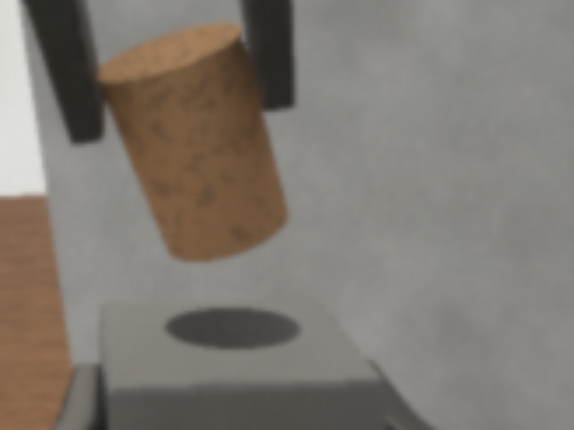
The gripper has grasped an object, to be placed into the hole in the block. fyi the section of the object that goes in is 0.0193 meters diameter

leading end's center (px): (227, 230)
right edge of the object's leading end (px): (288, 213)
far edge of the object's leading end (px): (224, 207)
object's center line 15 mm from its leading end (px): (195, 133)
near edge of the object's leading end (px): (231, 256)
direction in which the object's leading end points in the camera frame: [0.31, 0.91, 0.26]
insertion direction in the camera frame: [0.00, 0.99, 0.10]
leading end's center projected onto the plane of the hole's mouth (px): (227, 341)
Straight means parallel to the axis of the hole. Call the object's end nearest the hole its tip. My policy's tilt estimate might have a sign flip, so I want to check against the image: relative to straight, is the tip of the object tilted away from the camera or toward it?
The tip is tilted away from the camera.
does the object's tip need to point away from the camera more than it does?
no
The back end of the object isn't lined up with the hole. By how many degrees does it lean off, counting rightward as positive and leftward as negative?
-17°
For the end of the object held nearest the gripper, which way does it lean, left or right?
left
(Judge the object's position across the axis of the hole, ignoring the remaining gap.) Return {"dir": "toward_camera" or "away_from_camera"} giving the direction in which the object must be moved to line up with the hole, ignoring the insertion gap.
{"dir": "away_from_camera"}
